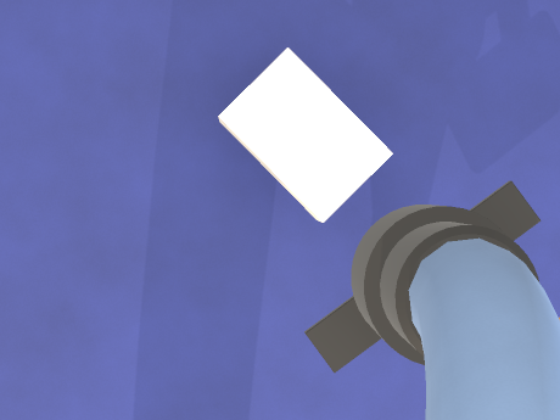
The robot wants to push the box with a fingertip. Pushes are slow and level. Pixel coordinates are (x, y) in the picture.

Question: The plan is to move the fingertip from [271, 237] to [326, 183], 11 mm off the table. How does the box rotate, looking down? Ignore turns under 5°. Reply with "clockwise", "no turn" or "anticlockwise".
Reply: anticlockwise
